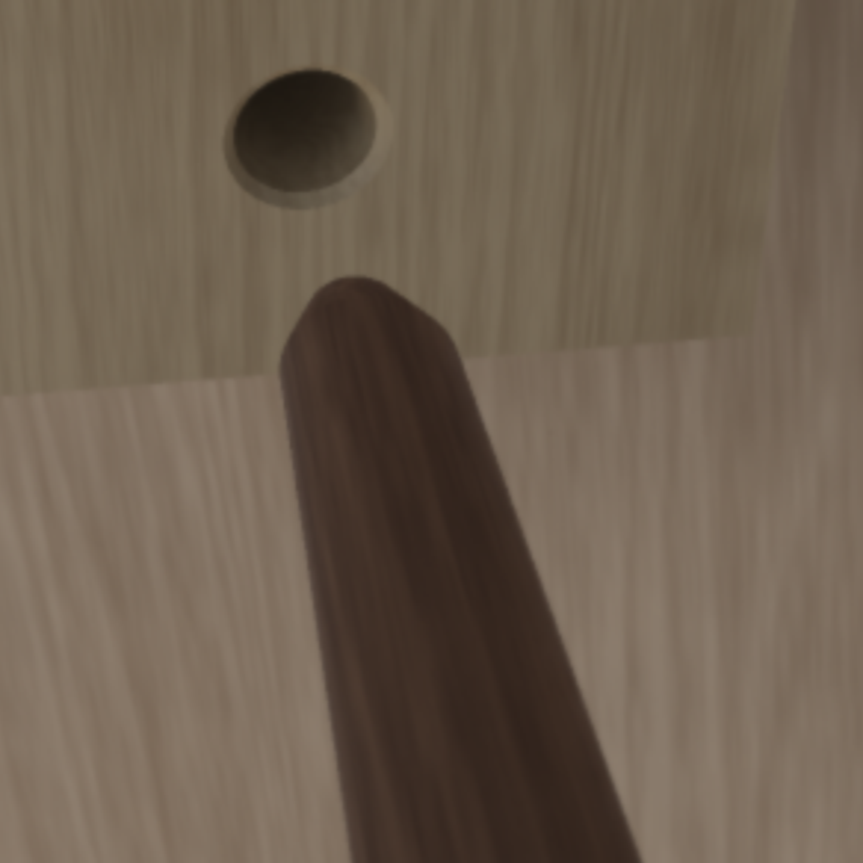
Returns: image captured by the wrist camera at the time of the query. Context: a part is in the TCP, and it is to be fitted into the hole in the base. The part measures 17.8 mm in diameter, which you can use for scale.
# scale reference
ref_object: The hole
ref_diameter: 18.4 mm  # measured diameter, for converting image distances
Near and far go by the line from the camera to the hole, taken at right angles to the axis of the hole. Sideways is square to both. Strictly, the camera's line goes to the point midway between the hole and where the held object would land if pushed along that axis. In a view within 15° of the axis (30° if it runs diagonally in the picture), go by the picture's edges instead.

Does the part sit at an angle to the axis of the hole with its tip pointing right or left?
right
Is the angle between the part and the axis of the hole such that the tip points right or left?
right
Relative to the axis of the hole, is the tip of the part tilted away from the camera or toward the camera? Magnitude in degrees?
away, 10°
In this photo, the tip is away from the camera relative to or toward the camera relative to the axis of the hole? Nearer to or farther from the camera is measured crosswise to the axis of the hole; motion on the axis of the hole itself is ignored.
away
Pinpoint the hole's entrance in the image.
[307, 138]
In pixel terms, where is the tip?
[356, 320]
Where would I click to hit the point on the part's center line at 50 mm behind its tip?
[438, 649]
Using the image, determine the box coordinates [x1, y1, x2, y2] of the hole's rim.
[236, 75, 379, 199]
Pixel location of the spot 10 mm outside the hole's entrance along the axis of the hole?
[328, 178]
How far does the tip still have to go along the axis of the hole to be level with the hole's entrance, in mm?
34.4 mm
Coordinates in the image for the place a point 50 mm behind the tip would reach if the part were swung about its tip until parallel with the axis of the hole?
[539, 709]
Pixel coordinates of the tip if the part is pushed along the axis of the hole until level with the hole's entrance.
[280, 158]
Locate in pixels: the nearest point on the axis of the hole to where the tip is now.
[390, 297]
